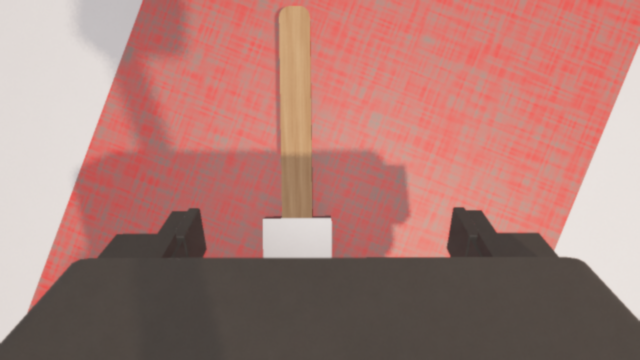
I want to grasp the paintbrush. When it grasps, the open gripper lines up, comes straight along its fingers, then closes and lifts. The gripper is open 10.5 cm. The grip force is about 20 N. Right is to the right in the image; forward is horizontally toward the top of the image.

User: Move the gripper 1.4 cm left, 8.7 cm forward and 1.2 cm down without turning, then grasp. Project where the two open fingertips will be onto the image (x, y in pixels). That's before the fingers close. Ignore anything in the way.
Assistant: (178, 34) and (410, 32)

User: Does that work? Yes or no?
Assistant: No
